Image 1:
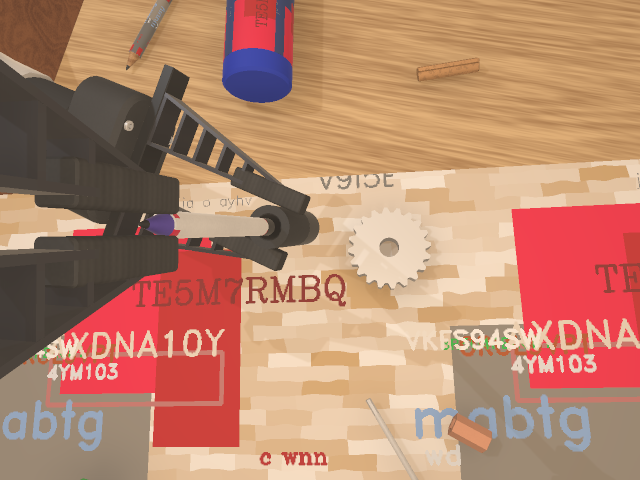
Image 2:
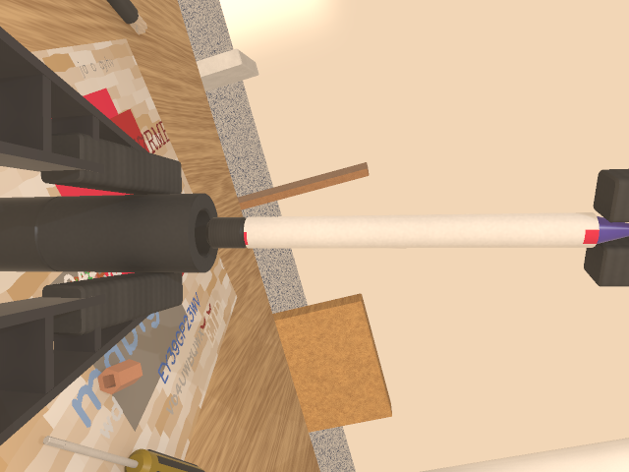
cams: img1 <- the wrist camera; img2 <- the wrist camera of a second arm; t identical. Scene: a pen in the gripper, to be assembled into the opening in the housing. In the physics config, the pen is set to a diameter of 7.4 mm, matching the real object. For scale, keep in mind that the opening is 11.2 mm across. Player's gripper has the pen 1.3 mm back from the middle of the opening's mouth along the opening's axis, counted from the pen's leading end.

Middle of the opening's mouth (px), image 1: (268, 226)
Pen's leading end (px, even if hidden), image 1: (267, 226)
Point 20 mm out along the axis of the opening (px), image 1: (252, 226)
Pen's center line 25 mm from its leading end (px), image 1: (246, 226)
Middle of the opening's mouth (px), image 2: (205, 233)
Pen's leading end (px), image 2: (210, 232)
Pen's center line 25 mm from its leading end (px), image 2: (313, 232)
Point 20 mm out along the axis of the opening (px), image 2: (286, 232)
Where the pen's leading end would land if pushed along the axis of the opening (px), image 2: (205, 233)
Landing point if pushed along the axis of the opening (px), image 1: (268, 226)
